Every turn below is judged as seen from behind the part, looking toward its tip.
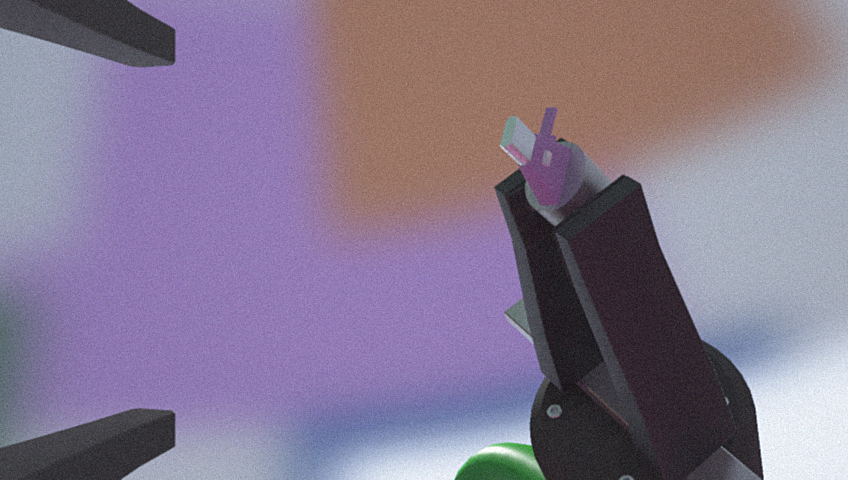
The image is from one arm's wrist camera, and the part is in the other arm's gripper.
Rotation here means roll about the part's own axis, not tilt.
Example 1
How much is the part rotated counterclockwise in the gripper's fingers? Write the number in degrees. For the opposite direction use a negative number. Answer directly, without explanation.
-31
